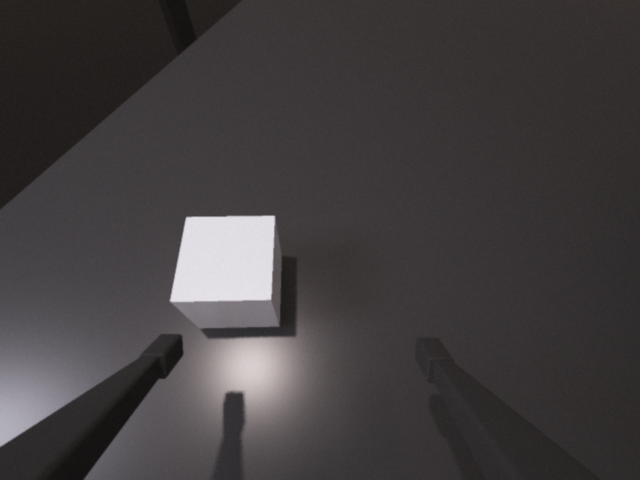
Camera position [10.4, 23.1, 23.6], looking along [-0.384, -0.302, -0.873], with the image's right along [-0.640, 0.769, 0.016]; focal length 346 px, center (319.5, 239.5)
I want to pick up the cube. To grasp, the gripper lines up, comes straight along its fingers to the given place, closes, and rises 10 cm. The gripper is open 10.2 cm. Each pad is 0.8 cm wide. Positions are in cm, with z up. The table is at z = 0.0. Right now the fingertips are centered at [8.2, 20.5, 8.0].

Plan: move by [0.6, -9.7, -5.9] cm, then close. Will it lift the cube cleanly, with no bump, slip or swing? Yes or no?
No

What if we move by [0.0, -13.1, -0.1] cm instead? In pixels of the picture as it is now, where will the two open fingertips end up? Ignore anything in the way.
[30, 190] and [214, 194]

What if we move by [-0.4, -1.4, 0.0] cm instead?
[170, 318] and [393, 322]
